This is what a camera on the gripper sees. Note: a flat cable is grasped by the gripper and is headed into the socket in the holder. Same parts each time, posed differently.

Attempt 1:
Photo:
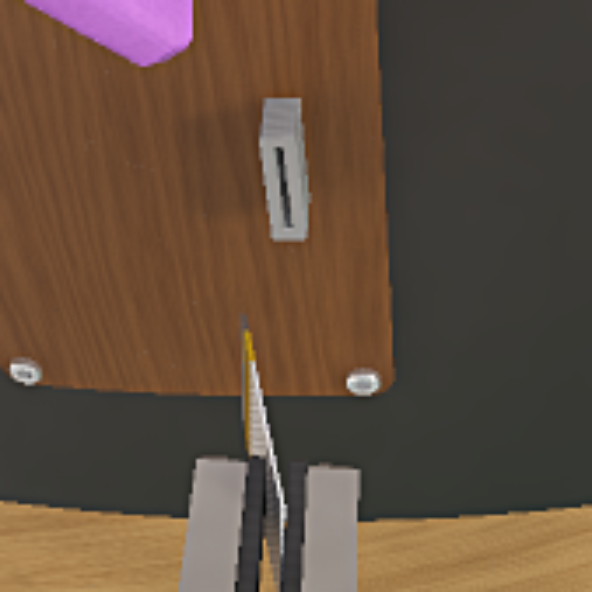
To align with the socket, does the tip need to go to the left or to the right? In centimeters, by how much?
right, 0.3 cm
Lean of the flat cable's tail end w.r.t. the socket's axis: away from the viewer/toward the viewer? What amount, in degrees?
toward, 16.4°
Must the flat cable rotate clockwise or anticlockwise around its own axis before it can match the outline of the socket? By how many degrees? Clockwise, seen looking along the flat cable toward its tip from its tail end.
anticlockwise, 6.7°
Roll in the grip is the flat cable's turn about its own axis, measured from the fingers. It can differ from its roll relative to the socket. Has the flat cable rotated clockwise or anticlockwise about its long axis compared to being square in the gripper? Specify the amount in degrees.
anticlockwise, 1.5°
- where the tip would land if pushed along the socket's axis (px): (263, 194)
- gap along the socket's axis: 3.2 cm

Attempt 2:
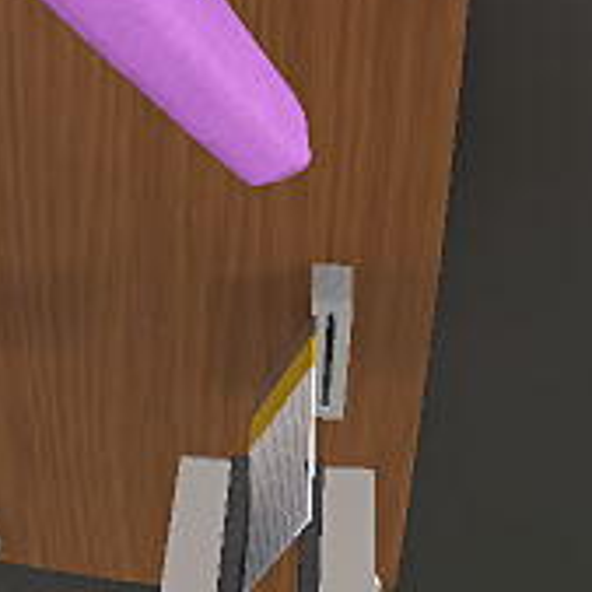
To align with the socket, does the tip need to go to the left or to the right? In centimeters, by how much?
right, 0.5 cm
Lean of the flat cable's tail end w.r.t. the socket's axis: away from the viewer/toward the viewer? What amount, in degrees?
0.0°
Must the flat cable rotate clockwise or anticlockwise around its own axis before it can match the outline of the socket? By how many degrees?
anticlockwise, 25.0°
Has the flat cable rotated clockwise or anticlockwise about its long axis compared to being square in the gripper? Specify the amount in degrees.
clockwise, 25.0°
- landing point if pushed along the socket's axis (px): (288, 317)
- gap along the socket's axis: 0.9 cm

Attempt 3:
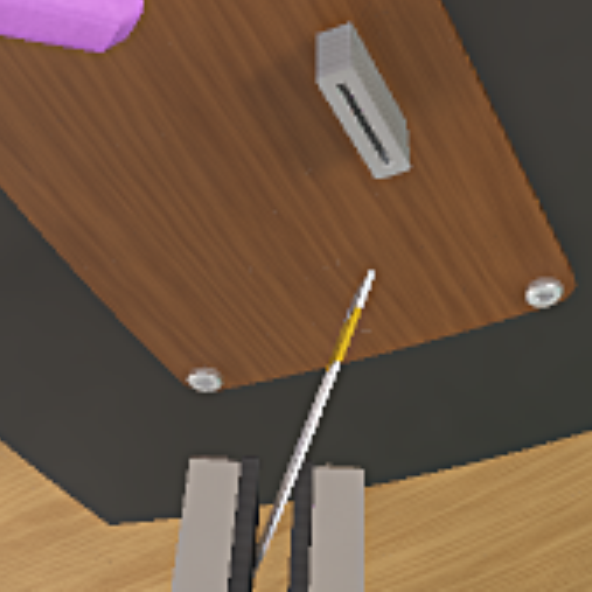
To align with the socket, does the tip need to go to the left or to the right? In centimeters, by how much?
right, 0.1 cm
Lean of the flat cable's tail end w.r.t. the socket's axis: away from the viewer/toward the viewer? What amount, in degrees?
away, 25.4°
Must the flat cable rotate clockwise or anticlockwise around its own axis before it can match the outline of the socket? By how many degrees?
anticlockwise, 33.3°
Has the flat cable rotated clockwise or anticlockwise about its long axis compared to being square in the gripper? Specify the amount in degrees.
clockwise, 2.8°
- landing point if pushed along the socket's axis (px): (357, 113)
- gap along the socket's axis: 2.8 cm

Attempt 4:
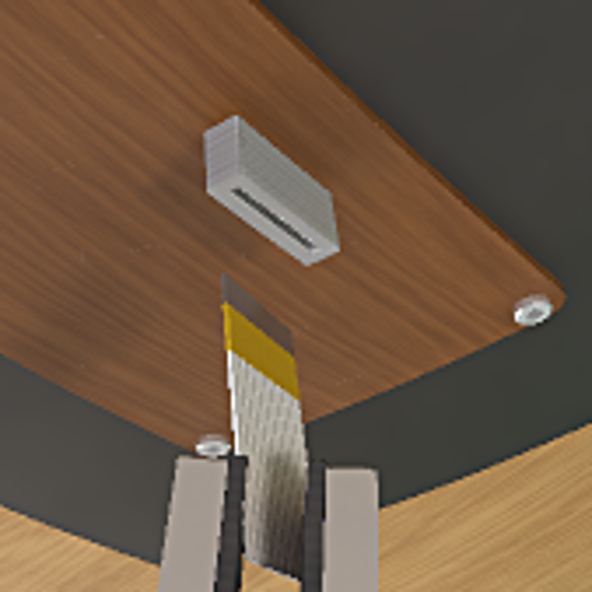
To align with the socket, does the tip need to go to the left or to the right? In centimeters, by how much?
right, 0.3 cm
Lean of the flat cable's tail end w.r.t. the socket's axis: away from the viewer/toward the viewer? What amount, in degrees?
away, 1.2°
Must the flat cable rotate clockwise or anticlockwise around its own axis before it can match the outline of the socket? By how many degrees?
anticlockwise, 7.8°
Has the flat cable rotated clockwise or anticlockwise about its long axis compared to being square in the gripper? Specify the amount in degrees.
anticlockwise, 29.0°
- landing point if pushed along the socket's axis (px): (251, 245)
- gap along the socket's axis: 0.9 cm

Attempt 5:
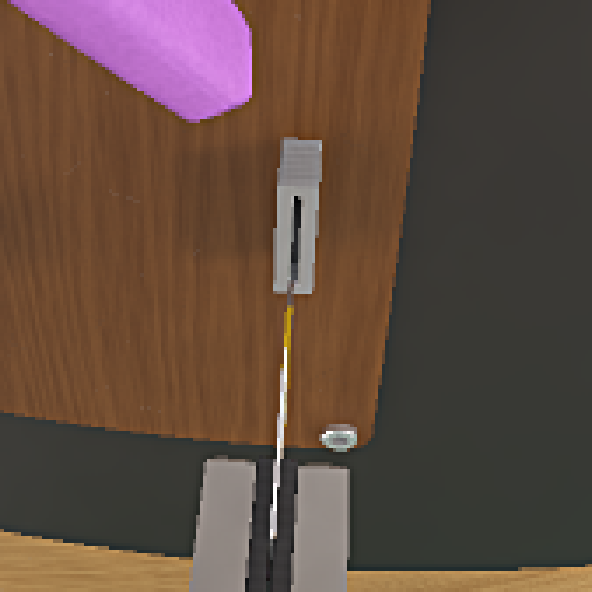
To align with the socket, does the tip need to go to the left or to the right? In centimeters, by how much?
0.0 cm
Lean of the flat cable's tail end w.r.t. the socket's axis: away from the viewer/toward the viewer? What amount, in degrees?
0.0°
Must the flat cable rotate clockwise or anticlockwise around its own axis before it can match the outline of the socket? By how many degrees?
0.0°
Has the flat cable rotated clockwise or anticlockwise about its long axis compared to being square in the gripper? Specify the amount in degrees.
0.0°
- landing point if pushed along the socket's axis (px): (295, 243)
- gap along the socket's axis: 1.4 cm

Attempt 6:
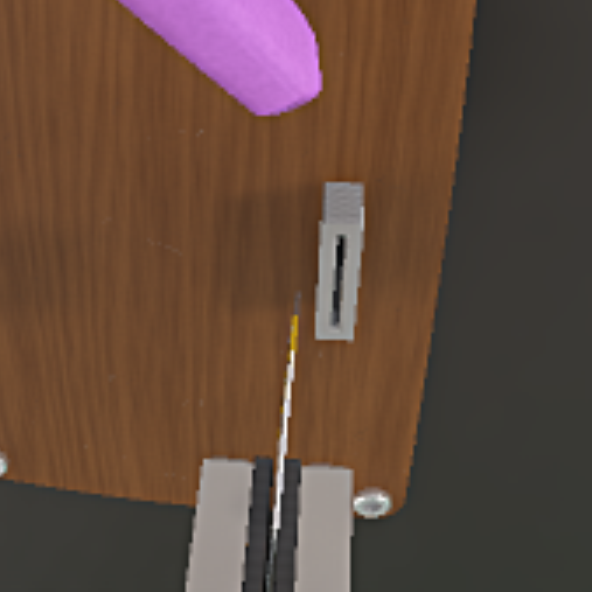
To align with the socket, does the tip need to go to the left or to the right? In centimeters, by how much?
right, 0.5 cm
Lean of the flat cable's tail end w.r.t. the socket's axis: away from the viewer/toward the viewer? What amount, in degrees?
away, 1.4°
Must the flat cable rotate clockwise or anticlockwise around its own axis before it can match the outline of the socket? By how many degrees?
anticlockwise, 3.1°
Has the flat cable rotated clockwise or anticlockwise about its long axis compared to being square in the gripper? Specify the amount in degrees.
clockwise, 3.0°
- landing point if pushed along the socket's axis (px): (296, 281)
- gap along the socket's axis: 1.1 cm

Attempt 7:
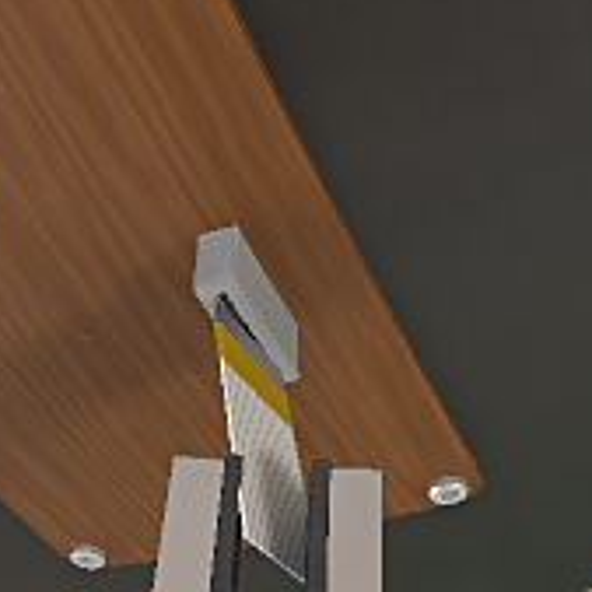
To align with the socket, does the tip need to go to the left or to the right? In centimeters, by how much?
0.0 cm
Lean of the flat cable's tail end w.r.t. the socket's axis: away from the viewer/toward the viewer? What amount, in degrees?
toward, 3.8°
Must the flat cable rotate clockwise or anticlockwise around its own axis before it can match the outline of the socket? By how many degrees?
clockwise, 6.6°
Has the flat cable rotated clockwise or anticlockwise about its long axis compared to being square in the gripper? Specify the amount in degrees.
anticlockwise, 30.9°
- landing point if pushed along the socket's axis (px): (247, 335)
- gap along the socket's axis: 0.0 cm

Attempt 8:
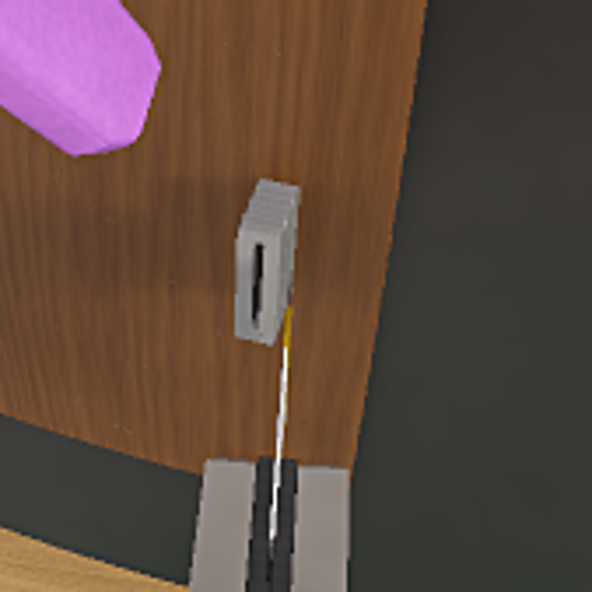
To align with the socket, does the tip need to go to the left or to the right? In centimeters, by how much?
left, 0.5 cm
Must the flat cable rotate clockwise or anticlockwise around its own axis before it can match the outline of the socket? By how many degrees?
clockwise, 1.2°
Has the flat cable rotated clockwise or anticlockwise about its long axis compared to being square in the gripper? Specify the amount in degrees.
0.0°
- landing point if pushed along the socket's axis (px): (295, 305)
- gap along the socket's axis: 0.3 cm
